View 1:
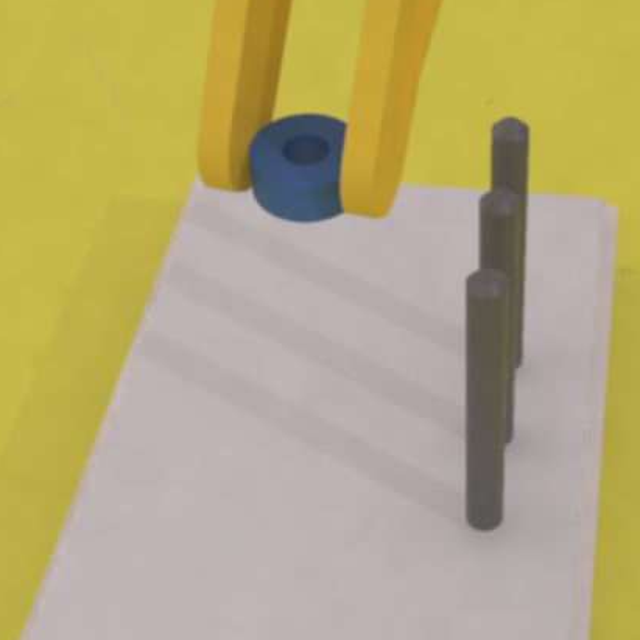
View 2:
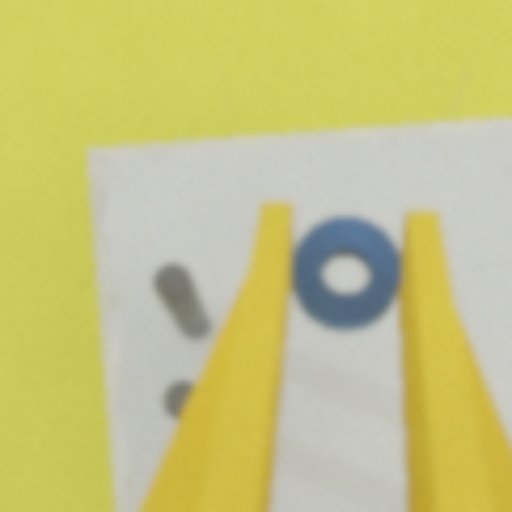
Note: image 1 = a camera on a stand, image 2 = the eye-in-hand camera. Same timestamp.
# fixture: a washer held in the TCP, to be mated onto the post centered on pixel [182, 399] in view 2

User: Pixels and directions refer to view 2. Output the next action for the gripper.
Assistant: Tilt the washer's rear end 2° down in the image, pivoting on its leading end. Shift the washer 23.7 mm left and 16.6 mm down in the image. Then push it straight on.
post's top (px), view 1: [499, 195]
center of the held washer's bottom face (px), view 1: [308, 186]
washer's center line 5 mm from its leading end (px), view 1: [306, 158]
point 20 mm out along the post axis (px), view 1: [501, 85]
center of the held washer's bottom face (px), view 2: [345, 279]
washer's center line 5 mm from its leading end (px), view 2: [346, 272]
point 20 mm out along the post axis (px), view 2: [171, 389]
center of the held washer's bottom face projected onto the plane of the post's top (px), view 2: [342, 291]
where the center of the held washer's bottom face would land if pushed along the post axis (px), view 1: [313, 246]
